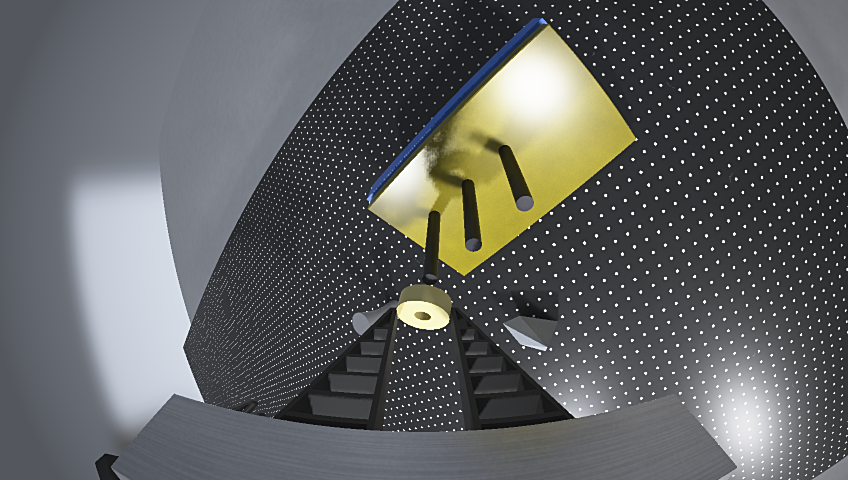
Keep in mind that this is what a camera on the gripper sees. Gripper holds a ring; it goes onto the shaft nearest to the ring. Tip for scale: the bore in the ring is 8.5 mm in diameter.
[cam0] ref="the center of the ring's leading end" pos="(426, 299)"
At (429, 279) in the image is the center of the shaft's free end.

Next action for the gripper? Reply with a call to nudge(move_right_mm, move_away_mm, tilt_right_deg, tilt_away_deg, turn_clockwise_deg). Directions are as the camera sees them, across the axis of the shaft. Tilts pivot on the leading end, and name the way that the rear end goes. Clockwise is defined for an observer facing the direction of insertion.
nudge(1.0, -3.6, 6, -8, 0)
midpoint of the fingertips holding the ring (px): (423, 314)
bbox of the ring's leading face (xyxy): [400, 283, 451, 313]
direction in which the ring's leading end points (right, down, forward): [0.18, -0.70, 0.69]
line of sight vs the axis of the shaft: 45°
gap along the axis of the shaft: 10.9 mm
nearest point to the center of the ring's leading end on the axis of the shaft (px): (428, 295)
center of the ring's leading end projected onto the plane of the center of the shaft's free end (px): (427, 284)
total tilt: 10°
